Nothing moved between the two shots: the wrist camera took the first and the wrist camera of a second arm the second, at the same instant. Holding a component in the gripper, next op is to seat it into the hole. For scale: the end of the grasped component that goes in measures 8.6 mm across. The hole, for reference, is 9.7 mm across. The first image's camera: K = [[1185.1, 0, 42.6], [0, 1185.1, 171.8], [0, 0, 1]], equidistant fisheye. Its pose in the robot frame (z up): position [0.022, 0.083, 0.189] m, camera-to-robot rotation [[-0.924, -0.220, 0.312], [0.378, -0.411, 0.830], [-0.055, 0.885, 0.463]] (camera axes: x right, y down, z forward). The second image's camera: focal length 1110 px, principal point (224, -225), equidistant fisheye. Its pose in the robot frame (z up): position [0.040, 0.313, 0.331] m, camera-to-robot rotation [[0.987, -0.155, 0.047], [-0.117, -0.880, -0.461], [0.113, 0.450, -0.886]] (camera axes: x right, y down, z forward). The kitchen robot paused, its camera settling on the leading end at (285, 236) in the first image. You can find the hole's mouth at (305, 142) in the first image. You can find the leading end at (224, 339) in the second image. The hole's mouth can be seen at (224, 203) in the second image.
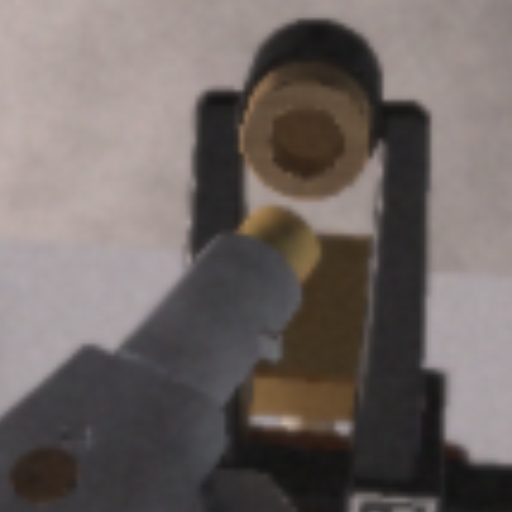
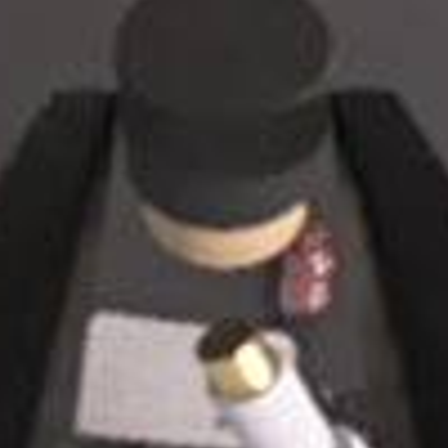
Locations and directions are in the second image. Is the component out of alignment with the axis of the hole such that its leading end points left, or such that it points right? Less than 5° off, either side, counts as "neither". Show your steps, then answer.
Leading end at (224, 339)
20 mm back along its center line: (283, 436)
If it were straight, that would be at (224, 410)
The difference has a component of 58.4 px right
At about 7.32 px/mm, that's 58.4 / 7.32 = 8.0 mm
Its tail end leans asin(8.0 / 20) = 24° that way, so its leading end points left
Answer: Left
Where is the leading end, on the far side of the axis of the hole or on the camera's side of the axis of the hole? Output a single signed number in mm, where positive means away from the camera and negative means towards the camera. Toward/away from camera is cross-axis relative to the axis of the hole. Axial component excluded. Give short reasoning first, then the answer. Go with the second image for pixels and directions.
The second image: leading end at (224, 339), hole at (224, 203)
The first image: leading end at (285, 236), hole at (305, 142)
Let g be the gap along the axis, d the offset away from the second image's camera, and s the offset to the right in the second image
s ≈ 0.0 mm
In the second image it looks 17.8 mm out along the axis: 0.62 g - 0.78 d = 17.8
In the first image it looks 10.0 mm out along the axis: 0.38 g - 0.92 d + 0.12 s = 10.0
Solving: g = 31.3 mm, d = 2.1 mm
Answer: 2.1
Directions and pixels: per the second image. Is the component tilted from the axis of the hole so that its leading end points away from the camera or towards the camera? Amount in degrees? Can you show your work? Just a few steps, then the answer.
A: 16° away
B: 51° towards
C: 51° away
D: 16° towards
Leading end at (224, 339)
20 mm back along its center line: (283, 436)
If it were straight, that would be at (224, 410)
The difference has a component of 33.7 px towards the camera
At about 6.16 px/mm, that's 33.7 / 6.16 = 5.5 mm
Its tail end leans asin(5.5 / 20) = 16° that way, so its leading end points away from the camera
Answer: A
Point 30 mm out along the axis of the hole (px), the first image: (285, 247)
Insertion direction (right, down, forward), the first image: [0.27, -0.39, 0.88]
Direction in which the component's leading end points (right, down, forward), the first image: [0.61, -0.57, 0.56]
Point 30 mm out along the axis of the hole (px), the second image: (224, 347)
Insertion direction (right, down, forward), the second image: [0.00, -0.87, -0.49]
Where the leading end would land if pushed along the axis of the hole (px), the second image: (224, 191)
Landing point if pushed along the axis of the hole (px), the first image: (306, 130)
